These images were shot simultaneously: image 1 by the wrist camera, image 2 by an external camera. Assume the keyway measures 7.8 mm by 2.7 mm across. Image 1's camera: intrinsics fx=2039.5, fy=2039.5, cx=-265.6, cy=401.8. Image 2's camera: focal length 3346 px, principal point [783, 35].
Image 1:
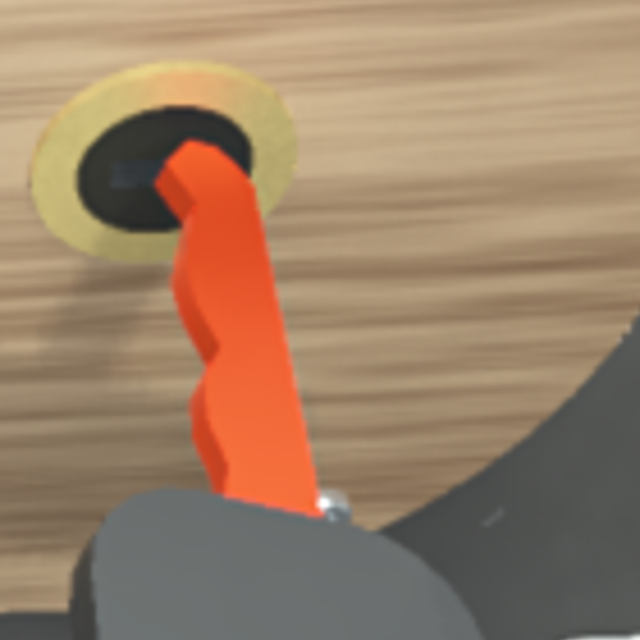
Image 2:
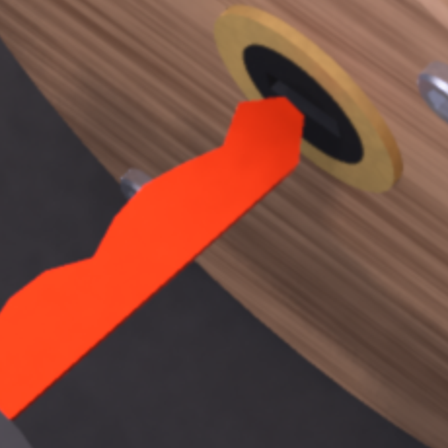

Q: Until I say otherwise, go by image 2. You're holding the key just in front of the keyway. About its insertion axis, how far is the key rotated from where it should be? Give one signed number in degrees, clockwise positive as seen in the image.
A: +21°
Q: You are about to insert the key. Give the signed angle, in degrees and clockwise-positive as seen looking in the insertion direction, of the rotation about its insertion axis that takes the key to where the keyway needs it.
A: -21°
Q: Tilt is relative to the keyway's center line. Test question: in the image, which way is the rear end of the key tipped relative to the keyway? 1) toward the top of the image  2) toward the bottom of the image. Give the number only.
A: 1
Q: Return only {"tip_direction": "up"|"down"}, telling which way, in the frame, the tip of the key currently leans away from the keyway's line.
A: {"tip_direction": "down"}
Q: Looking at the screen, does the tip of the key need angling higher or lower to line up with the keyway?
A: Higher
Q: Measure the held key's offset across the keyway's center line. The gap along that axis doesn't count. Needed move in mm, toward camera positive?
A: -4.0 mm
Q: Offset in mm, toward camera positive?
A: 4.0 mm
